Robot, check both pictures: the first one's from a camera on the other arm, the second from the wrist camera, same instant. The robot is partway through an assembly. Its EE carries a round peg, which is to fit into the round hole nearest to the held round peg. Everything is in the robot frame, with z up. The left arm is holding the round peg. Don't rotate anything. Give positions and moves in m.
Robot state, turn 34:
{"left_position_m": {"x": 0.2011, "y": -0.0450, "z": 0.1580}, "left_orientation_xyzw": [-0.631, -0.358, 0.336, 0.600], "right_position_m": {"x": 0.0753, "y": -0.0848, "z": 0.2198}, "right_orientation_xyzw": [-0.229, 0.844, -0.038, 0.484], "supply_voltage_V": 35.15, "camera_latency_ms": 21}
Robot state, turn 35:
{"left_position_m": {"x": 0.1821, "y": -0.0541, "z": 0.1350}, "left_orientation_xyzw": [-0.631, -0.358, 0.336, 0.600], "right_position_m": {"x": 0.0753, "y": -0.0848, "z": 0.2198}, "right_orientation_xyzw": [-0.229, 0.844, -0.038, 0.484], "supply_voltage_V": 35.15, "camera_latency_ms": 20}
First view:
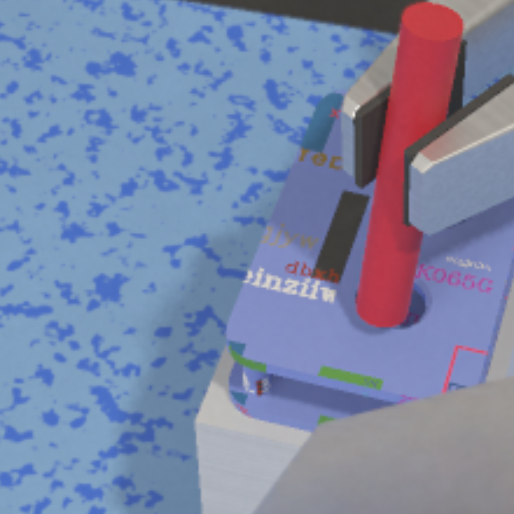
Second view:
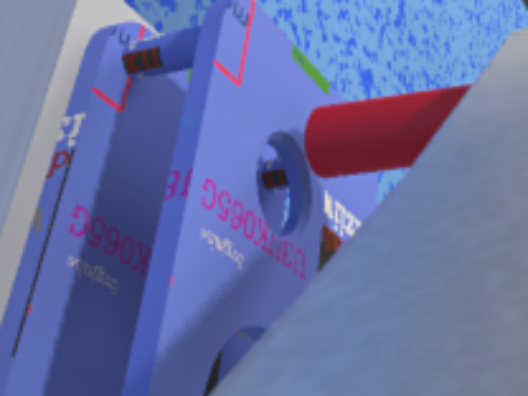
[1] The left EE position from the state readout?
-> {"x": 0.1821, "y": -0.0541, "z": 0.1350}
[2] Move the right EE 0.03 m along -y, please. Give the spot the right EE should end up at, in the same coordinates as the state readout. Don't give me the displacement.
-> {"x": 0.0753, "y": -0.1148, "z": 0.2198}
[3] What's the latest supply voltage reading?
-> 35.15 V
